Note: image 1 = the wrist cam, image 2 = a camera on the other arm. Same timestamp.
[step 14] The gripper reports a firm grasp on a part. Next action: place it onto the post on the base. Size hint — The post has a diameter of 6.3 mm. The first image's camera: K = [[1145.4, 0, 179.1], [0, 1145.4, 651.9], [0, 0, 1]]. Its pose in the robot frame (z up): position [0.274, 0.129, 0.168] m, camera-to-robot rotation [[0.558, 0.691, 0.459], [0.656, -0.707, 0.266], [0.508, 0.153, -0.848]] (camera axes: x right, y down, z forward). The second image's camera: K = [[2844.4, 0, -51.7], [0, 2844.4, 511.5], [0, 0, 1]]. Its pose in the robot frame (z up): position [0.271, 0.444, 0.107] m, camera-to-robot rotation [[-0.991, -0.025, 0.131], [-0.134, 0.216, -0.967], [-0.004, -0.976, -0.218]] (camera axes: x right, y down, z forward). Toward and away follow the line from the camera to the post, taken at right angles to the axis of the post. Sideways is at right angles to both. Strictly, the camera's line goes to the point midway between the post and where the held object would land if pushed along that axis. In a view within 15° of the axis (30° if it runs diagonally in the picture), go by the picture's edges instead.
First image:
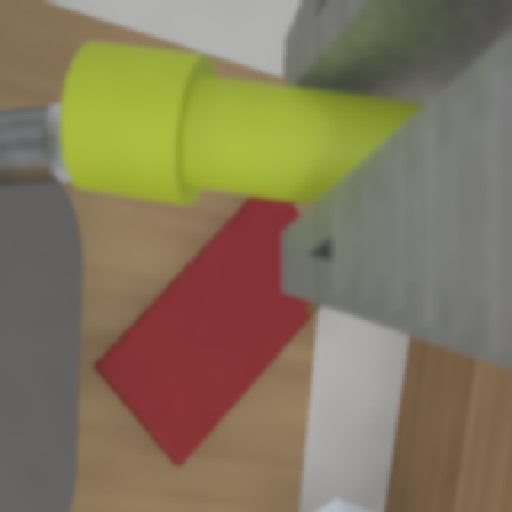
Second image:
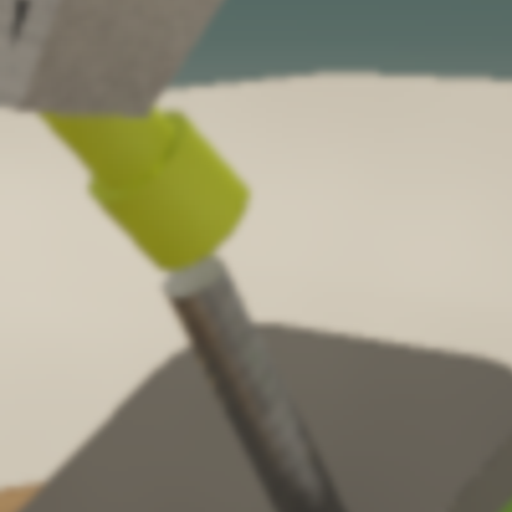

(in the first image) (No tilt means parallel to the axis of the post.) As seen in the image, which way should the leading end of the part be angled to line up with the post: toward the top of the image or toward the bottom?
bottom
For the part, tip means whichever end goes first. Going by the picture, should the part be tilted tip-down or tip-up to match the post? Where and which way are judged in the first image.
tip-down
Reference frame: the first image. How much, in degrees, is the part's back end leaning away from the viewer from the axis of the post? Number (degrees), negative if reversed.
7.8
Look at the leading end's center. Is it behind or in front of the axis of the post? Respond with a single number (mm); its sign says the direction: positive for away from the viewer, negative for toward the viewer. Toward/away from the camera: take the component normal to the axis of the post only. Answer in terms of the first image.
-2
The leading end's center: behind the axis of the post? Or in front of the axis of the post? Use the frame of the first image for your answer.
in front
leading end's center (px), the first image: (84, 116)
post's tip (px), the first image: (61, 143)
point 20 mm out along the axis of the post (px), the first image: (276, 122)
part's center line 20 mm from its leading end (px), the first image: (317, 148)
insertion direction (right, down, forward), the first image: [-0.90, -0.10, 0.42]
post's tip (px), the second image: (192, 275)
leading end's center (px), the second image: (202, 227)
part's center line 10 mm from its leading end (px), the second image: (136, 154)
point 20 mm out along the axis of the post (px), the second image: (105, 101)
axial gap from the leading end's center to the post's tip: 4 mm
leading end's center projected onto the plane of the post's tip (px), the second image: (218, 259)
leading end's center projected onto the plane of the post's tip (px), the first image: (46, 121)
